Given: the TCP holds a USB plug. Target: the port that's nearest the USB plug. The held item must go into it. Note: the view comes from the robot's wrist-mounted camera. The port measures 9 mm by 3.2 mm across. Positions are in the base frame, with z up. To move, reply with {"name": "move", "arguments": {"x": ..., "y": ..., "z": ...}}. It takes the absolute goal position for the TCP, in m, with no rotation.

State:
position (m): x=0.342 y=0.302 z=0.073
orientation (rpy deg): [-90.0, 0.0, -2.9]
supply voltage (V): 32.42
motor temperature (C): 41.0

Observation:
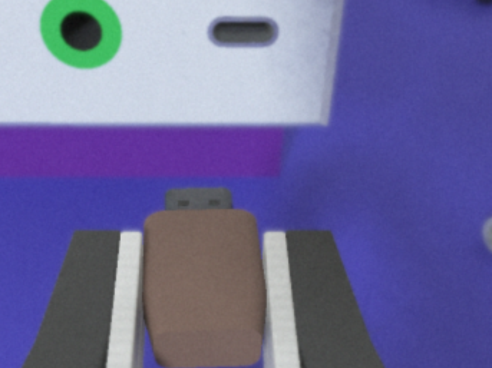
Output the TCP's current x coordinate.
0.342

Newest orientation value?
[-90.0, 0.0, -2.9]
